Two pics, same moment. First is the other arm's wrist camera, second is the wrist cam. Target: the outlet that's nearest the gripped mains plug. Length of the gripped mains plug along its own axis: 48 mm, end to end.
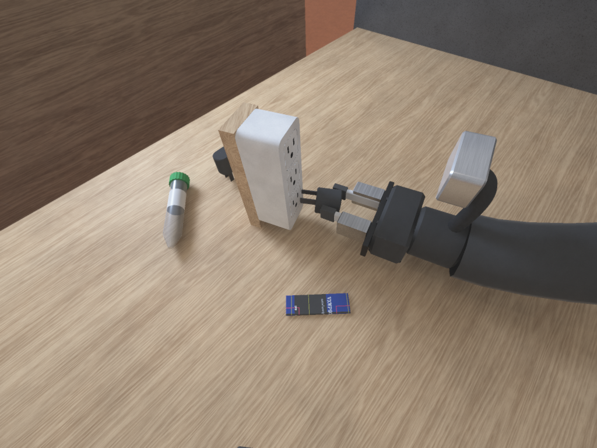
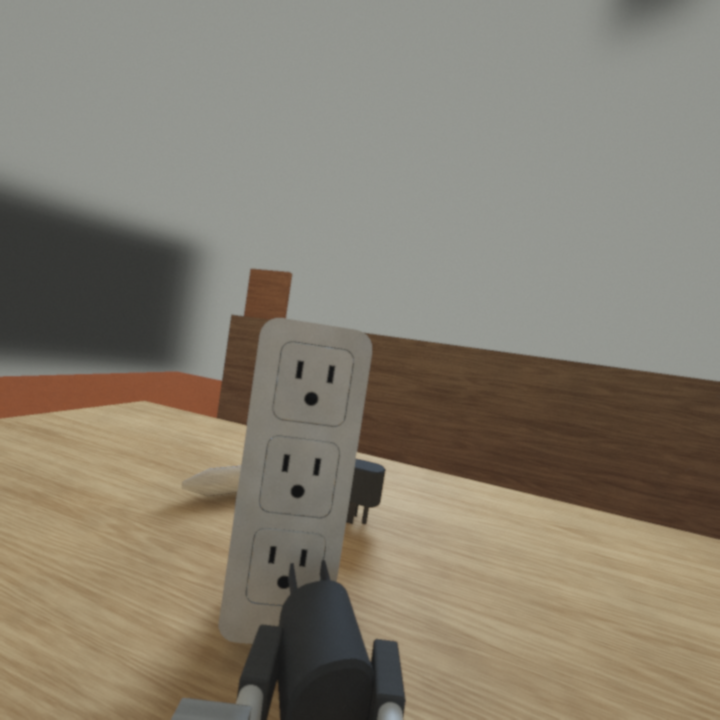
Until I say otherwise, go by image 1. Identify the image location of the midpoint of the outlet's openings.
[295, 201]
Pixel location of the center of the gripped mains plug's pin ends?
[300, 198]
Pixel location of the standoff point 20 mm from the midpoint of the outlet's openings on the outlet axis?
[311, 206]
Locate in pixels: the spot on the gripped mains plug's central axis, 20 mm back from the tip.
[317, 200]
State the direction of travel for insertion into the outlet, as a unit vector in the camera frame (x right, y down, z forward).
[-0.92, -0.30, 0.26]
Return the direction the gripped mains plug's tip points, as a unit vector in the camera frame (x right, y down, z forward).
[-0.99, -0.13, 0.07]
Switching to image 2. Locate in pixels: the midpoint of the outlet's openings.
[286, 568]
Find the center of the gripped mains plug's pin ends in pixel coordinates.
[305, 579]
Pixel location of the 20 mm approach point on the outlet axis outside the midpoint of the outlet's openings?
[277, 608]
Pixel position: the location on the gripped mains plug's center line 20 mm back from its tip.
[313, 624]
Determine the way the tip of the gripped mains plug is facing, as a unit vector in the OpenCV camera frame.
[-0.31, -0.14, 0.94]
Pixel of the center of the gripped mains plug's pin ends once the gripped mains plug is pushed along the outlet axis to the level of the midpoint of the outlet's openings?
[305, 575]
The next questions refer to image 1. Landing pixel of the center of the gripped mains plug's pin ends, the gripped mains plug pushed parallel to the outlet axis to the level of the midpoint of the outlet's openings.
[298, 197]
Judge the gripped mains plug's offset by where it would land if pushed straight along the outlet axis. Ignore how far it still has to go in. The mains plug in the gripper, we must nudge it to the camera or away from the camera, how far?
To the camera, 6.6 mm.
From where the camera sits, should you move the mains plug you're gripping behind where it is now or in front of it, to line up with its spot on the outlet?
In front
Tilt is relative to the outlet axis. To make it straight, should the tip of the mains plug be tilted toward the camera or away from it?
The tip should be tilted 12° away from the camera.
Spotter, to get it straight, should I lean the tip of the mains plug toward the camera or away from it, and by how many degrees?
Away from the camera, 12°
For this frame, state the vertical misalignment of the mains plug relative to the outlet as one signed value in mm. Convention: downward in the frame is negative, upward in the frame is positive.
+5.6 mm
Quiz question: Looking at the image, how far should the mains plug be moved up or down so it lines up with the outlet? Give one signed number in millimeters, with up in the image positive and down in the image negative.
-5.6 mm
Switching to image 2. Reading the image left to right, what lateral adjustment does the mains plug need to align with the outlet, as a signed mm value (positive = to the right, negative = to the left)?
-8.4 mm
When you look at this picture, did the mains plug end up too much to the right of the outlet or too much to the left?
right
